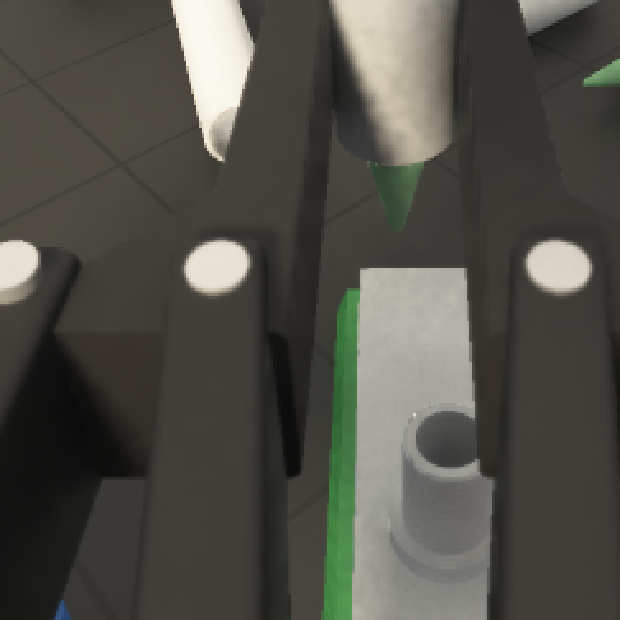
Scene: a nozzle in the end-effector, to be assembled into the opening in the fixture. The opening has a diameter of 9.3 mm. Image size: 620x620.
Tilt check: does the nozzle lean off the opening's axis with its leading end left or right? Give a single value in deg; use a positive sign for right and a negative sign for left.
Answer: 0.4

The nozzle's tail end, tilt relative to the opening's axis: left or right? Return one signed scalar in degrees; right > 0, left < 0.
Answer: -0.4

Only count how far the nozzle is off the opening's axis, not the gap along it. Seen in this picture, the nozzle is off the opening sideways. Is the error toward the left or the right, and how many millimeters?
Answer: Toward the left, 7 mm

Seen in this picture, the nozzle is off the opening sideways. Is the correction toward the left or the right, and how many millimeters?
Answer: Toward the right, 7 mm

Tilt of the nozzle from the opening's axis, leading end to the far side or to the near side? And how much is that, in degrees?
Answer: Far side, 2.4°

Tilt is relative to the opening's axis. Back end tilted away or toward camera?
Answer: toward

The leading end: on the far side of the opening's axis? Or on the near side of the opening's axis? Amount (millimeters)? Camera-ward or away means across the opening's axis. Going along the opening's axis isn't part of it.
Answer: Far side, 8 mm

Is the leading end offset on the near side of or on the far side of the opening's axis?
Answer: Far side

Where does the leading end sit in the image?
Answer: (397, 226)

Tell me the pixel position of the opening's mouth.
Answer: (449, 438)

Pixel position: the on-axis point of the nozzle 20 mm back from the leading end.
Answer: (395, 99)

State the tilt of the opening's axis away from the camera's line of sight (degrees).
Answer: 38.2°

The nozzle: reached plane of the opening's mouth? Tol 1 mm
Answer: No

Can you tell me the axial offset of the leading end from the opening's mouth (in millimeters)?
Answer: 30 mm

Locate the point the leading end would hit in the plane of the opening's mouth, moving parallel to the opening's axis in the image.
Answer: (397, 388)

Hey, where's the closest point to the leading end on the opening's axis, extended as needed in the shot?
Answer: (456, 273)

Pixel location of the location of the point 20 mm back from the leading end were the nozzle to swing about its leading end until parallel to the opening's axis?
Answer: (396, 95)
